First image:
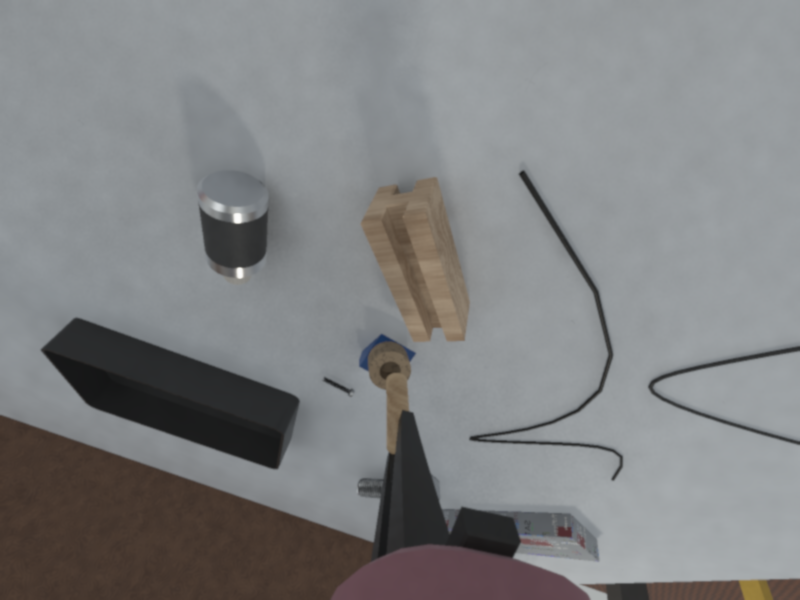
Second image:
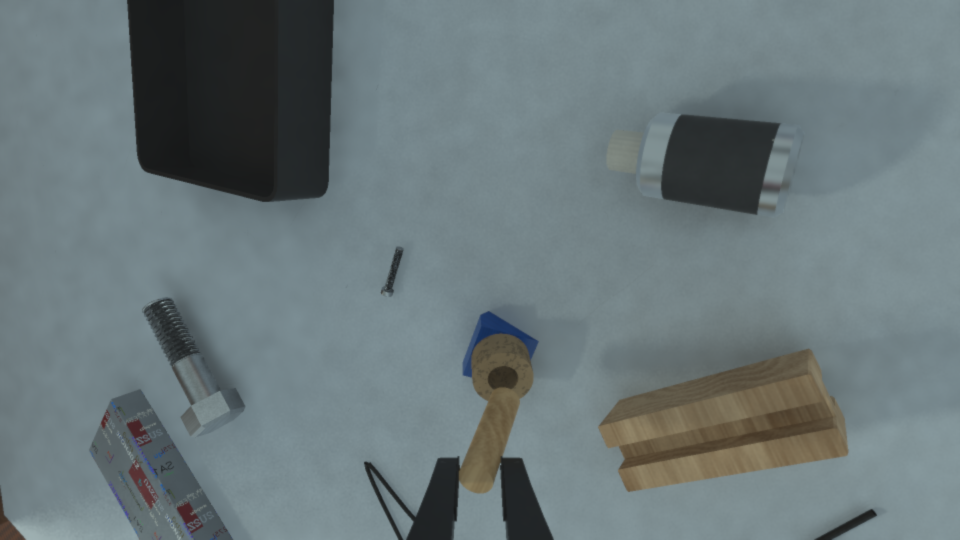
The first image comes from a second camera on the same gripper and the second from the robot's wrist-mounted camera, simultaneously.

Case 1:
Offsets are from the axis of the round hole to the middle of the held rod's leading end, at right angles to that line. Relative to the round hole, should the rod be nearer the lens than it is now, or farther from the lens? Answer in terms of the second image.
Nearer
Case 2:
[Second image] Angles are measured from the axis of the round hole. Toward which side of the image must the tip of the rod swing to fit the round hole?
Left
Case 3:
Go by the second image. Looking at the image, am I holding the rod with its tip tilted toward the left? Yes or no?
No
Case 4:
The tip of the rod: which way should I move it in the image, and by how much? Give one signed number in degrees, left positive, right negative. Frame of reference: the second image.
18°
